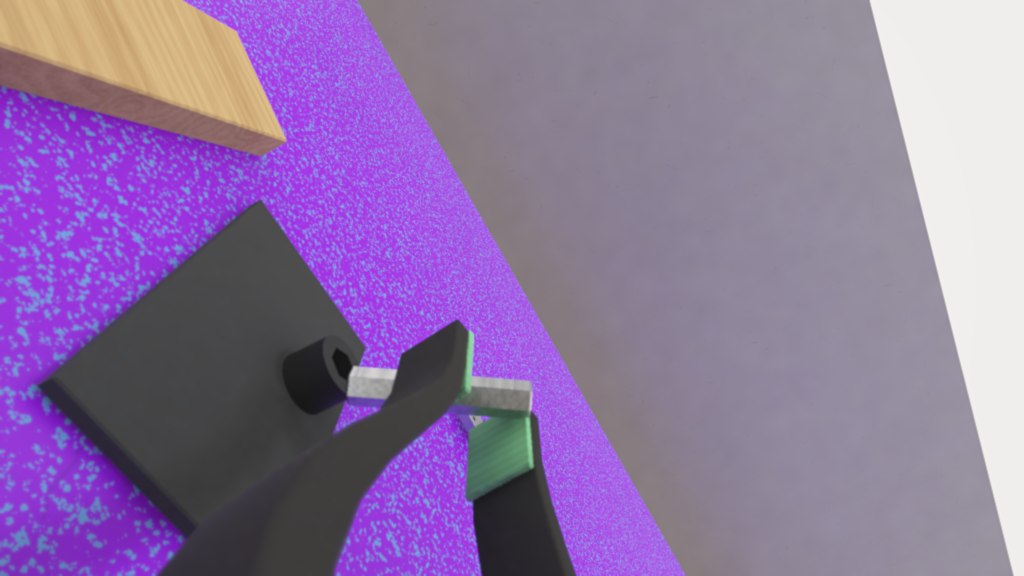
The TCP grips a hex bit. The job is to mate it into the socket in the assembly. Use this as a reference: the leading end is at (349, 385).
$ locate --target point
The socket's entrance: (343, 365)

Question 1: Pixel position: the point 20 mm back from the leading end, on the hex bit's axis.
(433, 392)
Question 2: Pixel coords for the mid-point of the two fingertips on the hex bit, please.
(471, 383)
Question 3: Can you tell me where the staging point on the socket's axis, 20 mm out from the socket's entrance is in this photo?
(410, 332)
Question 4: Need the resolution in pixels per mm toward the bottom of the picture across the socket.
3.9
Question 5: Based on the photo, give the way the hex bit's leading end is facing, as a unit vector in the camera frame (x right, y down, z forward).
[-0.99, -0.09, -0.05]
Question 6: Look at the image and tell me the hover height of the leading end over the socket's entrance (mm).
4.7
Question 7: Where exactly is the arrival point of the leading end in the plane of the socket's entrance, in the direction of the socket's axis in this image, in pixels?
(332, 393)
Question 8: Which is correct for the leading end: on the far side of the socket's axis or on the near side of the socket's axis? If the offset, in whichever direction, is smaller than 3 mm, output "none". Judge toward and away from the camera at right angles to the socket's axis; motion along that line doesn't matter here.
near side
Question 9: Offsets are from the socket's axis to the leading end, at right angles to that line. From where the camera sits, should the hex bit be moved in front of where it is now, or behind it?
behind
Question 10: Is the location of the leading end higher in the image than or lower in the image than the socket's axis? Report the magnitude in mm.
5.1 mm lower
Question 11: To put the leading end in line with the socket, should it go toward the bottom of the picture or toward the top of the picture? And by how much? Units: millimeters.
5.1 mm up
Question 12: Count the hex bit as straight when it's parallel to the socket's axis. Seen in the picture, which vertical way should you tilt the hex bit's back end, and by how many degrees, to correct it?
Up, 31°
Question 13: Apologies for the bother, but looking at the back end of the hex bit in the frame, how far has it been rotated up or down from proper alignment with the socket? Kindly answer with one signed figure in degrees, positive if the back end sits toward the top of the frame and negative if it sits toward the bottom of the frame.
-31°
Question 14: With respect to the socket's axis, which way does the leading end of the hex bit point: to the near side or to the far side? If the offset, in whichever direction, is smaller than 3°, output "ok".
near side
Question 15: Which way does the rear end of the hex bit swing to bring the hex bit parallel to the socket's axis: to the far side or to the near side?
near side
